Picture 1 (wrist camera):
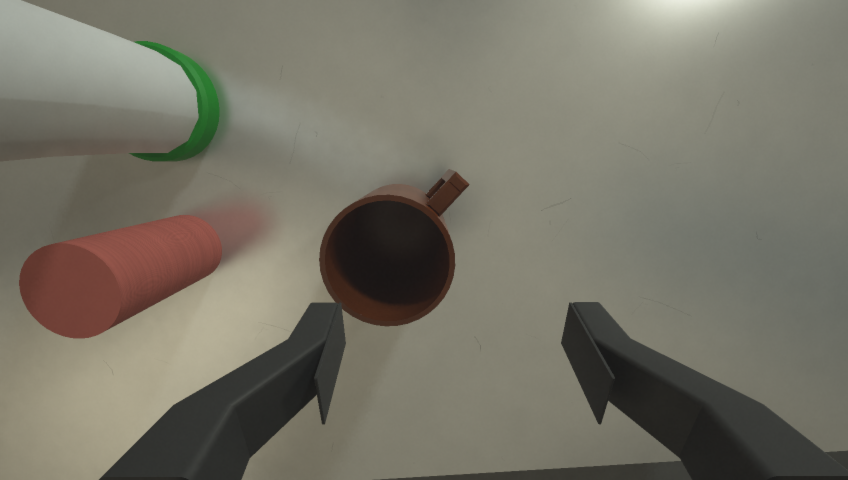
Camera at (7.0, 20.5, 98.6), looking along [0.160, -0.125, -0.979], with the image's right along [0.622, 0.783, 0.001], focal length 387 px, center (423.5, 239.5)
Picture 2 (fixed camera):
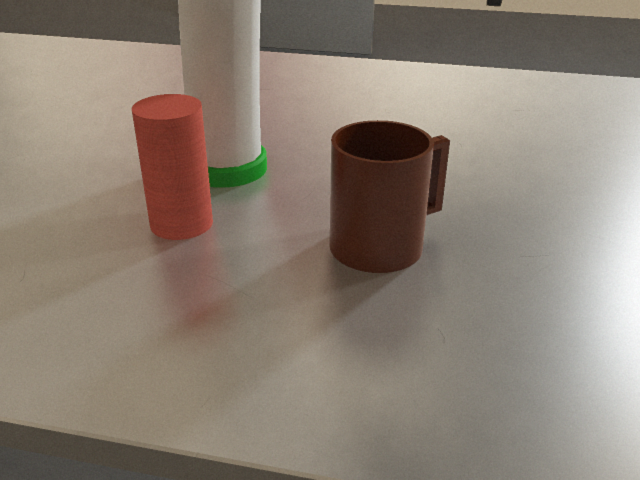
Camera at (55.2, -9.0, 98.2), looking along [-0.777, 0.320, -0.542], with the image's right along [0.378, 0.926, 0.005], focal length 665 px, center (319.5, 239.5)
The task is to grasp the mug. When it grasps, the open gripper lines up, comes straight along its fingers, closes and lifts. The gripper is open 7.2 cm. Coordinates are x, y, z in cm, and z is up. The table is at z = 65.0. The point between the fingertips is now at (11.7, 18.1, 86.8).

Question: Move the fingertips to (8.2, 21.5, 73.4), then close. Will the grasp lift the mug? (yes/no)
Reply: no
